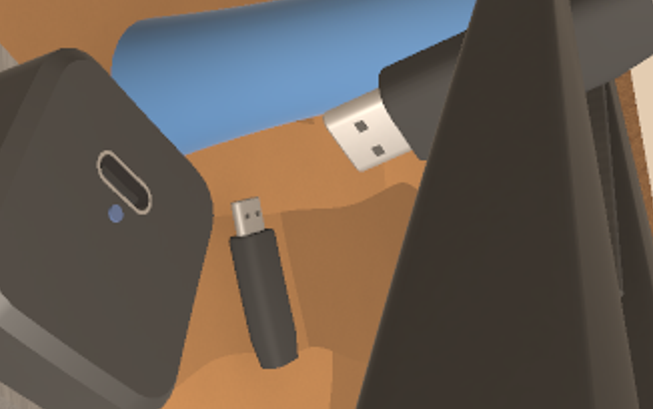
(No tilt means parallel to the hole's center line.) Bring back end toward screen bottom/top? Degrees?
Toward screen bottom, 9°
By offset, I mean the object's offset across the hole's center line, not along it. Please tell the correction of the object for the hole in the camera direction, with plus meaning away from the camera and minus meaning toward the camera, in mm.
-3 mm
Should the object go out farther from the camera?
No
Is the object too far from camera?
Yes
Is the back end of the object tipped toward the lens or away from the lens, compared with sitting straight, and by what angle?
Away from the lens, 9°
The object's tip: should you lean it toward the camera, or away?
away
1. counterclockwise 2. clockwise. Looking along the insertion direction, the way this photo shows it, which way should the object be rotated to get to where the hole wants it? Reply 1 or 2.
1
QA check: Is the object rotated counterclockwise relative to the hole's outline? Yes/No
No
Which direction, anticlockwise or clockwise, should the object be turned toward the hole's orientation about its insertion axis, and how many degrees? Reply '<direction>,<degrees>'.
anticlockwise,6
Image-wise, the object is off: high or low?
Low
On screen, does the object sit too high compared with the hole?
No
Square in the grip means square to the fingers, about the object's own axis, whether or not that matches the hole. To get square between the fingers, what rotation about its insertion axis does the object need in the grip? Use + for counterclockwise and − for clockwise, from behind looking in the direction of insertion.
6°
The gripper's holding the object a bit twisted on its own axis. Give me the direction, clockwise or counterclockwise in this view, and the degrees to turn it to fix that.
Counterclockwise, 6°
